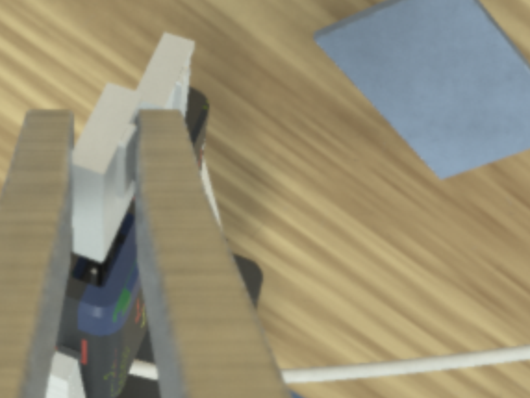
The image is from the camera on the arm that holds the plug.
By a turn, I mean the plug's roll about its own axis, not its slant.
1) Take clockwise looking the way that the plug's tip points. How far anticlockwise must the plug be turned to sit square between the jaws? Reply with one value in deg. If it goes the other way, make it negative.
22
